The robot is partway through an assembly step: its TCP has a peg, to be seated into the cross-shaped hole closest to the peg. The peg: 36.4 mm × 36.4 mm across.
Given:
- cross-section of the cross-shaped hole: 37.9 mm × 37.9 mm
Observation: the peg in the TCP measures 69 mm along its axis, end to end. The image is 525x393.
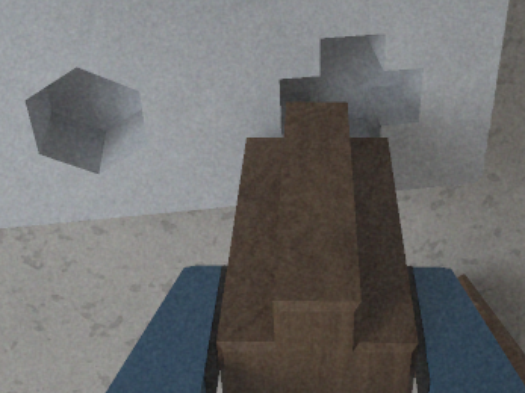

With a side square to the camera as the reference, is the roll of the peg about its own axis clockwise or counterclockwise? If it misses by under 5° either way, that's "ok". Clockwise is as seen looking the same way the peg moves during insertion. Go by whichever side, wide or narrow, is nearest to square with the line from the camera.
ok
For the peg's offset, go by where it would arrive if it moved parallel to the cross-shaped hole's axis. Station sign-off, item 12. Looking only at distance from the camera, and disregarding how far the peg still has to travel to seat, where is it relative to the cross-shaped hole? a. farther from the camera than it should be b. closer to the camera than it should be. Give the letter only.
a
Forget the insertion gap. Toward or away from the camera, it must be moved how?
Toward the camera
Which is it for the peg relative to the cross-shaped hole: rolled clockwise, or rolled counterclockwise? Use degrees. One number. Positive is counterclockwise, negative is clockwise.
0.0
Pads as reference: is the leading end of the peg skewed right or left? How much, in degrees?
0.0°
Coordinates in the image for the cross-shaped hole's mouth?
(351, 101)
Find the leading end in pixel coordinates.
(316, 158)
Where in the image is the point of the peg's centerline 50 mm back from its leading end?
(316, 299)
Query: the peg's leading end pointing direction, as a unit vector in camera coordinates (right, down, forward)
[0.03, -0.56, 0.83]
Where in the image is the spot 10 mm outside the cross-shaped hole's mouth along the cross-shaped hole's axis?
(359, 121)
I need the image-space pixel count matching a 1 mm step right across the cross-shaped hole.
3.8
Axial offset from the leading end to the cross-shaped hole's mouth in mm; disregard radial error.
7 mm
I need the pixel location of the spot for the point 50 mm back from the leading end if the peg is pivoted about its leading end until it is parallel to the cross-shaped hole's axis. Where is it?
(354, 294)
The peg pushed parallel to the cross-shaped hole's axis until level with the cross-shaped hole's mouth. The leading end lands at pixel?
(312, 144)
